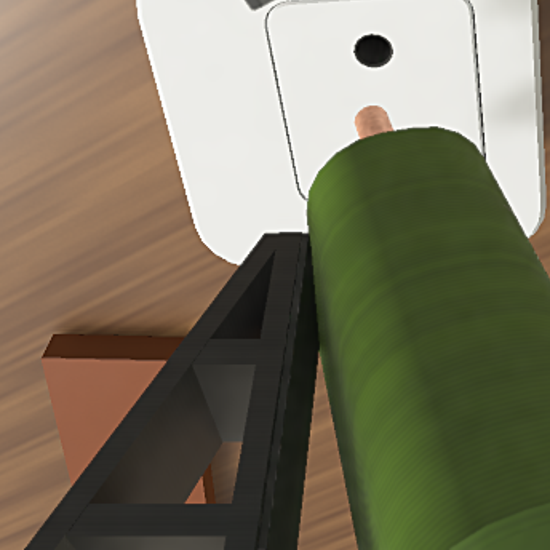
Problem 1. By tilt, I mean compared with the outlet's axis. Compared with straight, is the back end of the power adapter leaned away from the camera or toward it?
Toward the camera
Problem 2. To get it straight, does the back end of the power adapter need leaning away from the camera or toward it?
Away from the camera
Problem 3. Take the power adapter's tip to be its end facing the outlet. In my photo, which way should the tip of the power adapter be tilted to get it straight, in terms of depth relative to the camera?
Toward the camera
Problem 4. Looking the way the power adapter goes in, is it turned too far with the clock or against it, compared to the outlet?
With it
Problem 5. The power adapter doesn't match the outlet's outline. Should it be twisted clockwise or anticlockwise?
anticlockwise
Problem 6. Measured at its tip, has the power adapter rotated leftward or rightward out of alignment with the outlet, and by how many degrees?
Leftward, 15.6°
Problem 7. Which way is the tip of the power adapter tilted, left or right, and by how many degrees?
Left, 15.6 degrees
